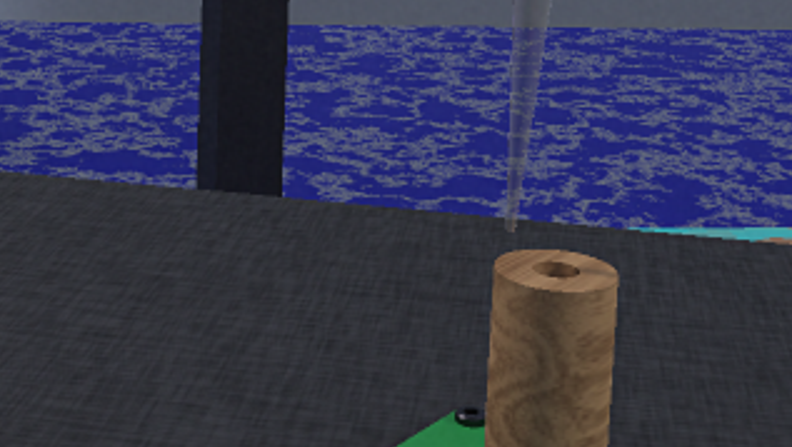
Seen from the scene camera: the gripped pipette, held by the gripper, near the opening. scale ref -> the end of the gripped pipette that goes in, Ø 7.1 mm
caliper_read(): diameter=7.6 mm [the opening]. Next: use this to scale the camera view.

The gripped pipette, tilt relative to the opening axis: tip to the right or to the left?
Left

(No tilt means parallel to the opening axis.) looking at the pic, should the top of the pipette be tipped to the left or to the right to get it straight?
left

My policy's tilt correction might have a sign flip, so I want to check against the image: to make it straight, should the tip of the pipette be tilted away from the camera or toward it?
The tip should be tilted toward the camera.

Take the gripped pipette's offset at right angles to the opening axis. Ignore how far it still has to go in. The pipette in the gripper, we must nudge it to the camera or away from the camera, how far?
To the camera, 2.0 mm.

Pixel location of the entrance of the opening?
[555, 269]

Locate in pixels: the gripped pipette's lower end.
[510, 230]

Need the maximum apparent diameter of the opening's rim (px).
48

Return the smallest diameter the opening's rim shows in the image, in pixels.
16

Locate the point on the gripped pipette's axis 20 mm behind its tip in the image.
[521, 113]

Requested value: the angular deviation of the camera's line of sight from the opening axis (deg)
71

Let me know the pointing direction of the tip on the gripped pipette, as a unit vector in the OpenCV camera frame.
[-0.06, 0.97, 0.22]

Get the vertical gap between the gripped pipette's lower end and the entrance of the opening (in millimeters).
5.0

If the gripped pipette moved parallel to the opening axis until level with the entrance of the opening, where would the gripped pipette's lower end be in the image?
[508, 260]

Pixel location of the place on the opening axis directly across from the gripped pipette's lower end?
[557, 239]

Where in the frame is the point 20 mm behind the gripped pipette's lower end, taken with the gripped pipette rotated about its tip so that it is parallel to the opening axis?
[517, 109]

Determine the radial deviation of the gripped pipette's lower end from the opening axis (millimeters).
7.8
